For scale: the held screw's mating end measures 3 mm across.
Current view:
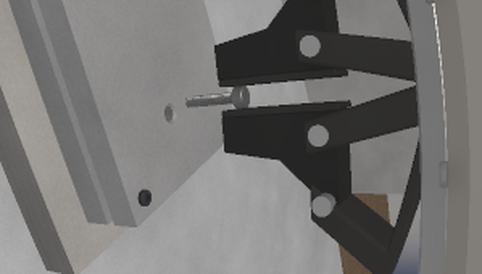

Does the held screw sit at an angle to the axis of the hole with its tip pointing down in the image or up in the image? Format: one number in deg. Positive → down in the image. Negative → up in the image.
0

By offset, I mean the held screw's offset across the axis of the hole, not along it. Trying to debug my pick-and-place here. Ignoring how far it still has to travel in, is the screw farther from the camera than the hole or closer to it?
Closer

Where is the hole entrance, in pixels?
(170, 113)

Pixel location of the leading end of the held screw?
(187, 102)

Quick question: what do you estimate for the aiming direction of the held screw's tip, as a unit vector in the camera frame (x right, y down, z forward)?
[-0.80, 0.03, 0.60]

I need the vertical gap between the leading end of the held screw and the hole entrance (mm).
7.2 mm

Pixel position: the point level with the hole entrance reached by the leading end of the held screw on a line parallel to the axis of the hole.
(165, 104)
